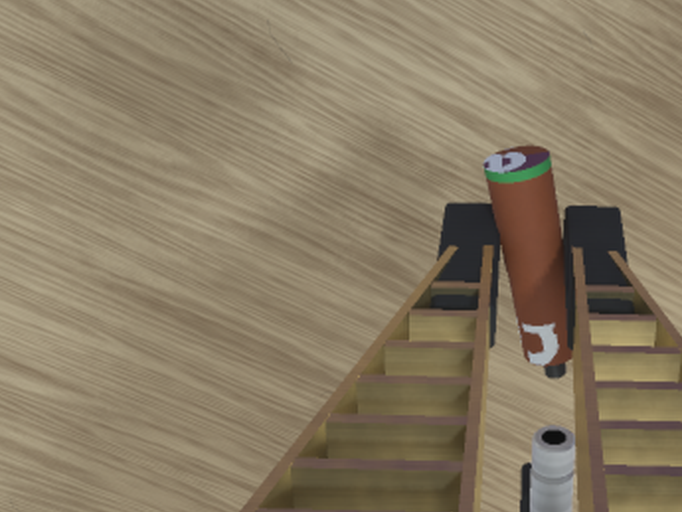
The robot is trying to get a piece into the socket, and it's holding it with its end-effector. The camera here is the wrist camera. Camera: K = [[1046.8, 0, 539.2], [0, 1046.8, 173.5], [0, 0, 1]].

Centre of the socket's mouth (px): [554, 437]
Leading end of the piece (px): [556, 372]
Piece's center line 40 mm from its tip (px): [517, 166]
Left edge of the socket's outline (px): [541, 436]
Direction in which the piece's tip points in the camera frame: [0.16, 0.91, 0.38]
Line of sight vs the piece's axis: 57°

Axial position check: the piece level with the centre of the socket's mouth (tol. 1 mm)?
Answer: No
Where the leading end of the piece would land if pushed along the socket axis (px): [553, 423]

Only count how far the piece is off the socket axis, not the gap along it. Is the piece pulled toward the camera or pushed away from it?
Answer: pushed

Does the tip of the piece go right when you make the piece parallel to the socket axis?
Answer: No

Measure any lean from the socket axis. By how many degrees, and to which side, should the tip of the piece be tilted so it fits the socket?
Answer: 11° to the left
